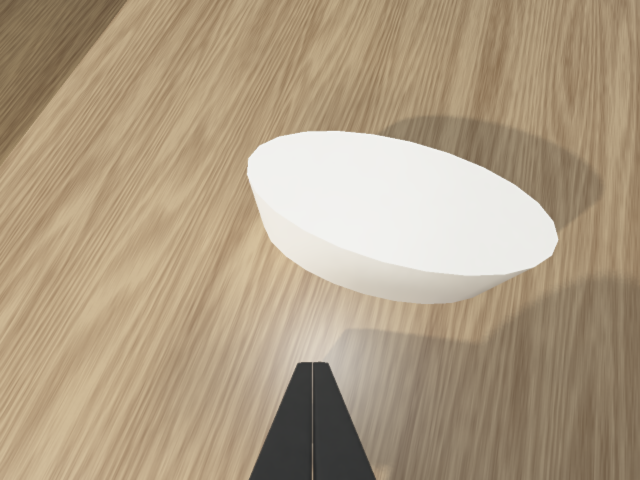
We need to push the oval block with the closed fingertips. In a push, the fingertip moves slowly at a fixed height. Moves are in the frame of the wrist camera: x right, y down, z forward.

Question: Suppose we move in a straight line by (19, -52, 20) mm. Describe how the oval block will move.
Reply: It slides, and turns clockwise by about 20° (seen from above).

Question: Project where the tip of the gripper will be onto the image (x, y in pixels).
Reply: (364, 213)

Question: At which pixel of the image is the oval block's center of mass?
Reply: (384, 224)
